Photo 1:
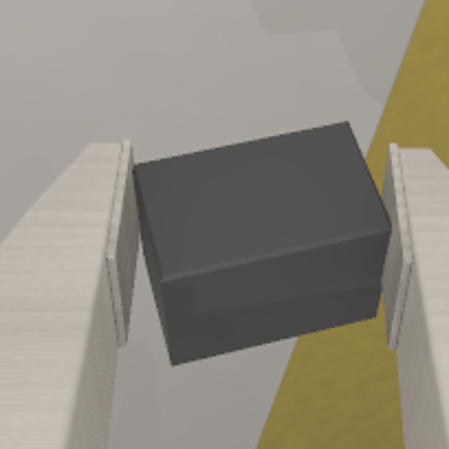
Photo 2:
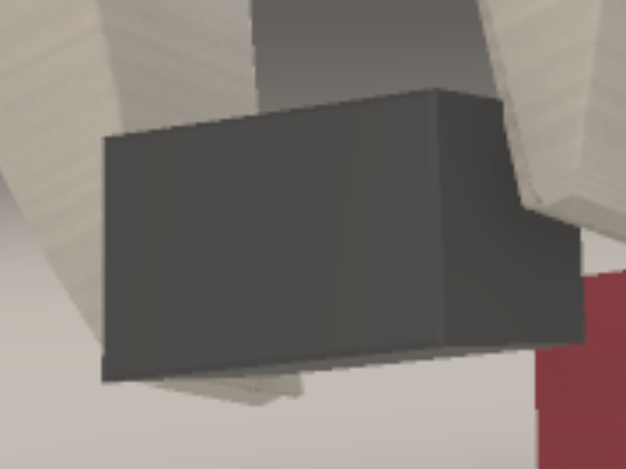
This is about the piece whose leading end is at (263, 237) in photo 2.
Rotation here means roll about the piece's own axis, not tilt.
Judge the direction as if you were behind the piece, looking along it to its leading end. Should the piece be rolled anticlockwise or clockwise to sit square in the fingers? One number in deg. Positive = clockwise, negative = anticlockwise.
16

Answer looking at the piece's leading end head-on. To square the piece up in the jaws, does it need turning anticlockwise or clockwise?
Anticlockwise

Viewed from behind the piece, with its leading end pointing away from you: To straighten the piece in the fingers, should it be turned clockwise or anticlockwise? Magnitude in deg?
16 deg clockwise
